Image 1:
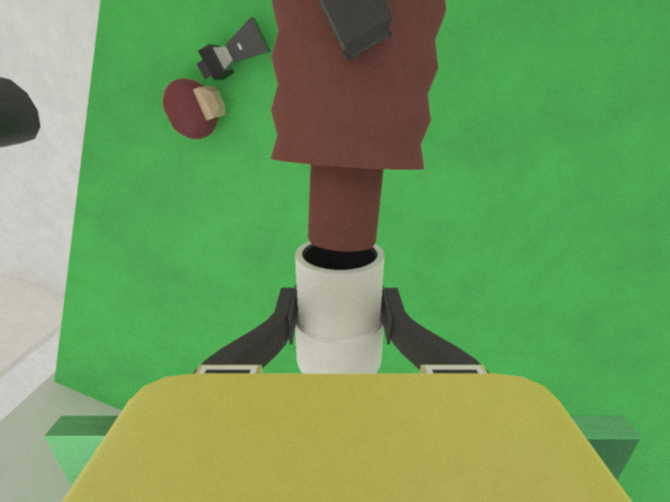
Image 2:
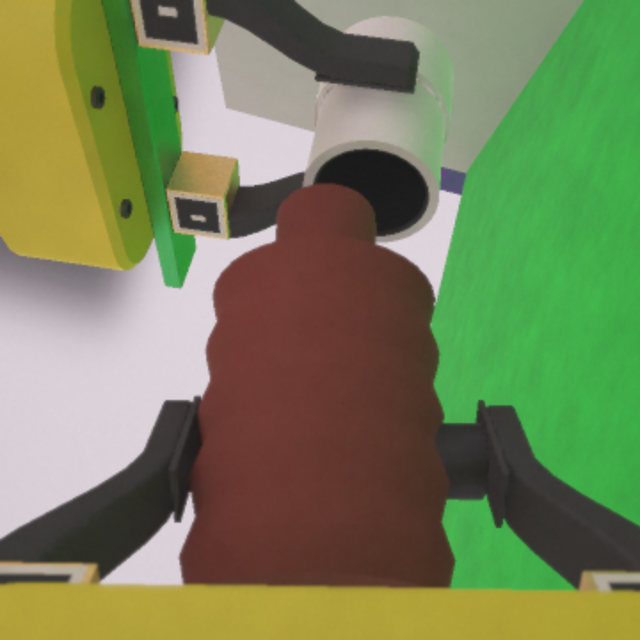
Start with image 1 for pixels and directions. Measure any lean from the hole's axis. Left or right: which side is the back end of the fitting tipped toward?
Right
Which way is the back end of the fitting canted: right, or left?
It's canted right.
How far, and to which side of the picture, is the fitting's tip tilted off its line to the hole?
3.5° to the left
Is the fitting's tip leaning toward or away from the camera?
It's leaning toward the camera.
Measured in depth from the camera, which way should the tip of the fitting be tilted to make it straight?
Away from the camera
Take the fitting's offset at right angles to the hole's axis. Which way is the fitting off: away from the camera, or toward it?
toward
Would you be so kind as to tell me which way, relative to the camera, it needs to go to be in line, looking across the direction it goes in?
Away from the camera
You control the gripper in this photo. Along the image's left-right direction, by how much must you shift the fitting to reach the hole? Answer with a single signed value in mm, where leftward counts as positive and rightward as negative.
+1 mm
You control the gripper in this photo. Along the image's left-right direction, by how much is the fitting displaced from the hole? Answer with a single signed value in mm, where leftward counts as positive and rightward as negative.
-1 mm
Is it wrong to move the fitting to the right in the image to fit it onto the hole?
Yes
